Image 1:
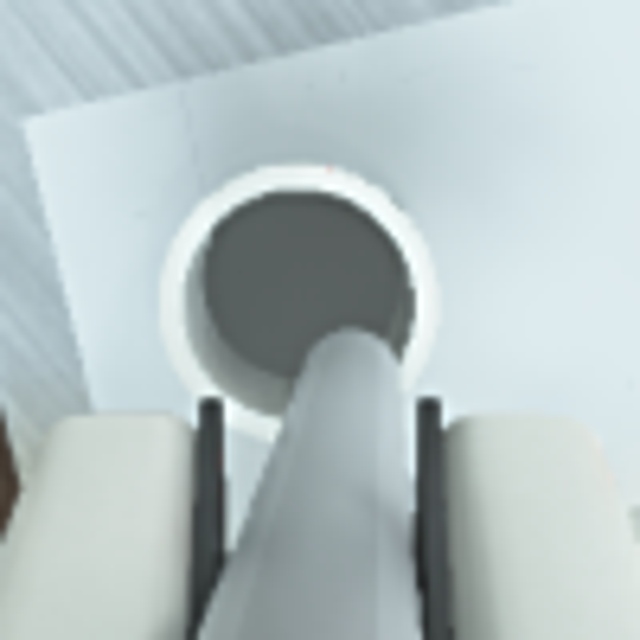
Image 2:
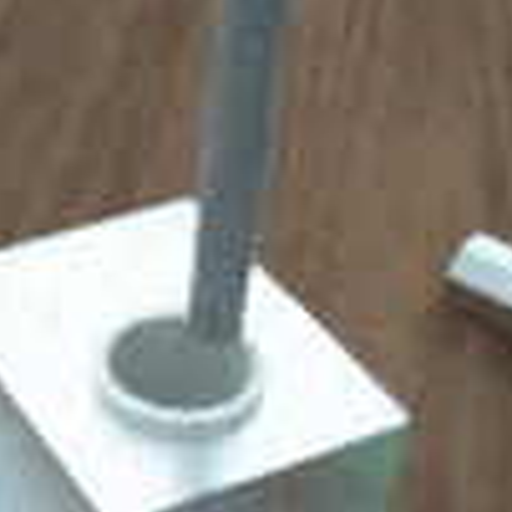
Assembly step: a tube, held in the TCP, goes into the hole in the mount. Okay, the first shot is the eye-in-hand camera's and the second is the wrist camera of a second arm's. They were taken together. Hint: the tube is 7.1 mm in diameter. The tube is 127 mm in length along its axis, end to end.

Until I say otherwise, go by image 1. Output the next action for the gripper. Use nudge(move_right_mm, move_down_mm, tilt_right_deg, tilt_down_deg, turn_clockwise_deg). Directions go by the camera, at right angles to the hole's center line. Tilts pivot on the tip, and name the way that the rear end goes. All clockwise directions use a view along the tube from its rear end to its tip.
nudge(-3.8, -5.2, 2, 1, 0)

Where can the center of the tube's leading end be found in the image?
(351, 378)

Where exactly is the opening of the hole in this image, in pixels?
(298, 304)

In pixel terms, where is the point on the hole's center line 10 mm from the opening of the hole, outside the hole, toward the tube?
(297, 315)

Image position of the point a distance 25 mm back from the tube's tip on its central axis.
(346, 415)

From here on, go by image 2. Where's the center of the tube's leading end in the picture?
(214, 324)

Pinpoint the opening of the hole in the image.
(180, 361)

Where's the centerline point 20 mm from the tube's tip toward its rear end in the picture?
(232, 173)

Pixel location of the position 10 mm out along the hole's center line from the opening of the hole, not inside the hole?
(187, 288)

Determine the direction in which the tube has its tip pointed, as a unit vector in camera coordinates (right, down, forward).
[-0.04, 0.64, 0.77]

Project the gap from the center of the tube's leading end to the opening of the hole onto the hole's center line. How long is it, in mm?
2 mm

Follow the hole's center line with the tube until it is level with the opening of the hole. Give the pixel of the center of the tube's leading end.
(213, 335)

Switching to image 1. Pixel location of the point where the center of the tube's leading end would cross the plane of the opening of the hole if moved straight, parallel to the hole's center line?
(351, 376)
